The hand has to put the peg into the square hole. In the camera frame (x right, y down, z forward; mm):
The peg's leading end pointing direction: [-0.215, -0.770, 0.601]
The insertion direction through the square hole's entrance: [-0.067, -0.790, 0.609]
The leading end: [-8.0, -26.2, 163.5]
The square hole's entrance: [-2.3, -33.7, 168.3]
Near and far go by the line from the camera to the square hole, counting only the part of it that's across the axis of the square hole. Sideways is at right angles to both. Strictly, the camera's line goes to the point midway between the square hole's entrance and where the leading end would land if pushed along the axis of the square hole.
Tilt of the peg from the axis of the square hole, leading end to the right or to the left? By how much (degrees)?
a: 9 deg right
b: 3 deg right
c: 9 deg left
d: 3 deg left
c
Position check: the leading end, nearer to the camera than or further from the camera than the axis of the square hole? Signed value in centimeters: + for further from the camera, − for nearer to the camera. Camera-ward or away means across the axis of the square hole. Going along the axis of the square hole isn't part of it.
0.06
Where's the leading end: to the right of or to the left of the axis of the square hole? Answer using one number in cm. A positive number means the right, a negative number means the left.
-0.63
